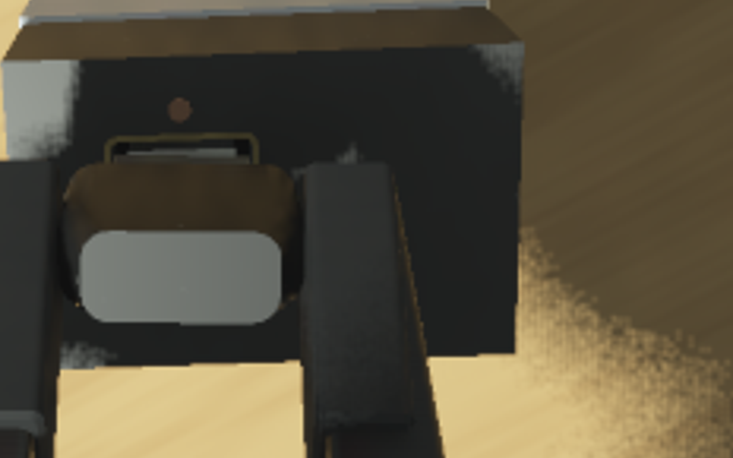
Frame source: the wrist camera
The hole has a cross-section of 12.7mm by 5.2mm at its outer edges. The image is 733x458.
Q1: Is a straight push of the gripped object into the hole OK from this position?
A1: Not yet. Roll the gripped object 3° counterclockwise, as seen from its tail end. Then slide it straight in.
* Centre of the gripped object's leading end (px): (181, 179)
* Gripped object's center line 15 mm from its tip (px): (181, 224)
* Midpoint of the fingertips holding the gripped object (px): (181, 210)
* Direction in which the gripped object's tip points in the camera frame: [0.00, -0.33, 0.94]
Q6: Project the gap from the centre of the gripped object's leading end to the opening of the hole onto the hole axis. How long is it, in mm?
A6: Hard to tell when looking along the axis: probably 0 to 15 mm. A look from the side would settle it.
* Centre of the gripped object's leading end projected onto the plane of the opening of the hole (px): (182, 170)
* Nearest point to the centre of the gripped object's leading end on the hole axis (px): (181, 177)
